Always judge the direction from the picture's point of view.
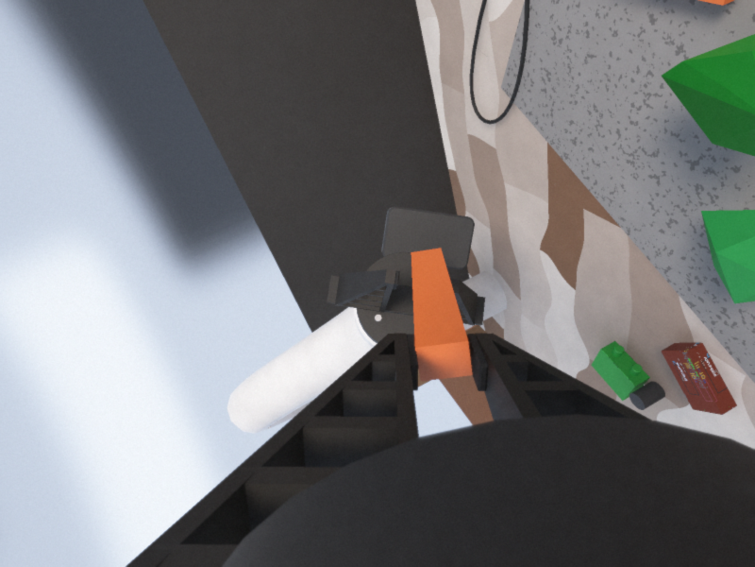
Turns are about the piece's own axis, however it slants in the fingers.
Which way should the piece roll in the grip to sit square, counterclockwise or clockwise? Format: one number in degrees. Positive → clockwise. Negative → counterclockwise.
9
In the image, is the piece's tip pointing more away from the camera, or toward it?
away
